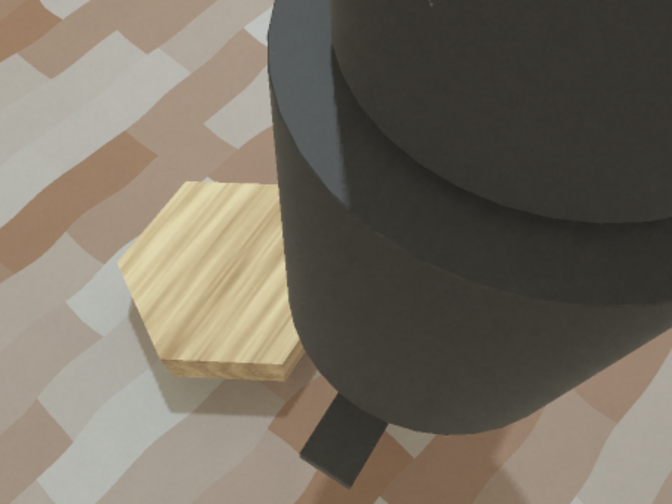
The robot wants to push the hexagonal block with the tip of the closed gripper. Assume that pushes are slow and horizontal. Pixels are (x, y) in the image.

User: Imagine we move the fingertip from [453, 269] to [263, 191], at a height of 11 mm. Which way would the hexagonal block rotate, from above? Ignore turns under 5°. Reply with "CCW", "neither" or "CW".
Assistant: CCW
